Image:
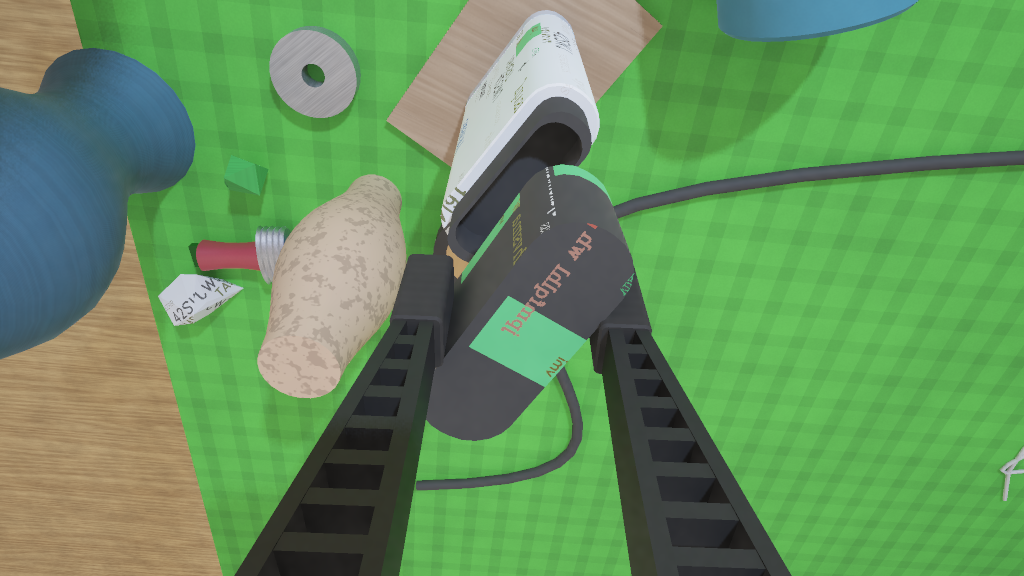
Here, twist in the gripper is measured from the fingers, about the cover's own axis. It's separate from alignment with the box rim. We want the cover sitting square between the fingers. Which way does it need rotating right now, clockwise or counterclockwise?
It needs rotating counterclockwise, by 31°.
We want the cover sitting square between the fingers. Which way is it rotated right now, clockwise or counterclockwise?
Right now it's rotated clockwise, by 31°.
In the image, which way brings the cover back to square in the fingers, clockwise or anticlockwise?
anticlockwise
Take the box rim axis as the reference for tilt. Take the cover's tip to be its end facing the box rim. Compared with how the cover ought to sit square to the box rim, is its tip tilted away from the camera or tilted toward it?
Away from the camera
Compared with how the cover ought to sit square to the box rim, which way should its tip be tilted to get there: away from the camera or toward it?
Toward it
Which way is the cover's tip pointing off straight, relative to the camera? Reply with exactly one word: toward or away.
away
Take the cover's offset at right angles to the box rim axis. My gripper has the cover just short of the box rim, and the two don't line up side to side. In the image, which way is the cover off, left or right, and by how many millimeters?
Right, 0.6 mm
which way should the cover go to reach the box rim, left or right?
left
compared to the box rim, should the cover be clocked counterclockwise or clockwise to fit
clockwise
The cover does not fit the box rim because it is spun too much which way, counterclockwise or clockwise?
counterclockwise
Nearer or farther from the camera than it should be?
farther
